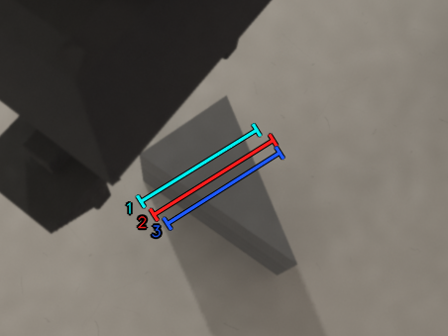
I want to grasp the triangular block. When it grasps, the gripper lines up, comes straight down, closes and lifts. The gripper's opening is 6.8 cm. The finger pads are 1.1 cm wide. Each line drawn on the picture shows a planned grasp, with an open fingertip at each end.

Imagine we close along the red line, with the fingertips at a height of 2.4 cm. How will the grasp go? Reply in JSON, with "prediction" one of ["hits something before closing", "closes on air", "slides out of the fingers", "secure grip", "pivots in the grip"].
{"prediction": "secure grip"}
